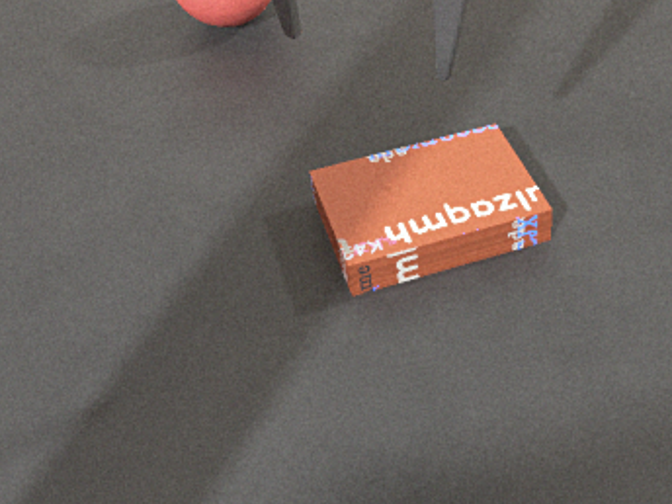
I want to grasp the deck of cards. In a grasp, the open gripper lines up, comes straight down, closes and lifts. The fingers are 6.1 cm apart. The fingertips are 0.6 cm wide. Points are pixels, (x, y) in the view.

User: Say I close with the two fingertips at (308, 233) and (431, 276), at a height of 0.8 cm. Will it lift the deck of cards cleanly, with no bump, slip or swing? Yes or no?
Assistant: No
